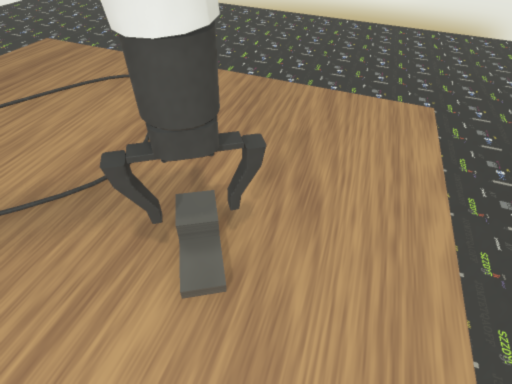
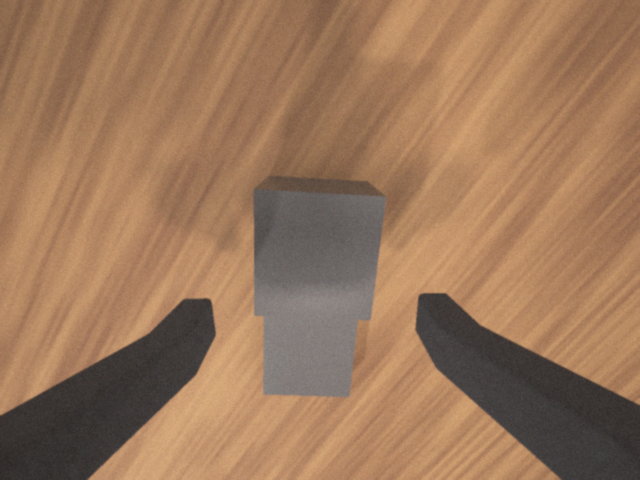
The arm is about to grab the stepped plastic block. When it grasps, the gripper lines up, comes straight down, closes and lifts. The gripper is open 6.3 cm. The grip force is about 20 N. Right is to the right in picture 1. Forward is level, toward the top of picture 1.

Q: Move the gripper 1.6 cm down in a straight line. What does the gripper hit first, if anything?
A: Nothing
